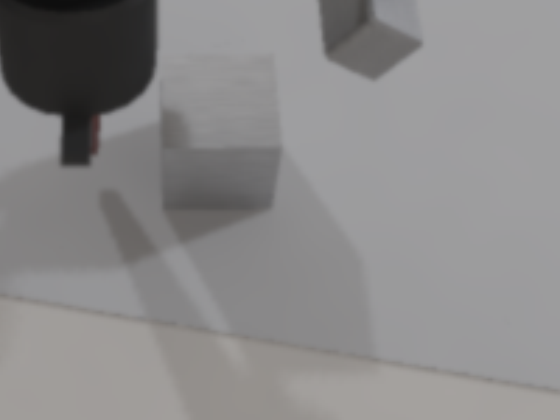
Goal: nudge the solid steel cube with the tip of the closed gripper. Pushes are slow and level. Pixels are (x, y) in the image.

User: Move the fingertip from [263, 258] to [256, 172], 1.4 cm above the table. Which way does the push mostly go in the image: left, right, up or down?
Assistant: up

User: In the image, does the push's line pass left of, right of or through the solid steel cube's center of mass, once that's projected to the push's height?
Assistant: Right of it

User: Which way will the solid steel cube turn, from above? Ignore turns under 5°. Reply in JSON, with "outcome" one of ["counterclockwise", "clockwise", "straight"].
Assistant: {"outcome": "counterclockwise"}
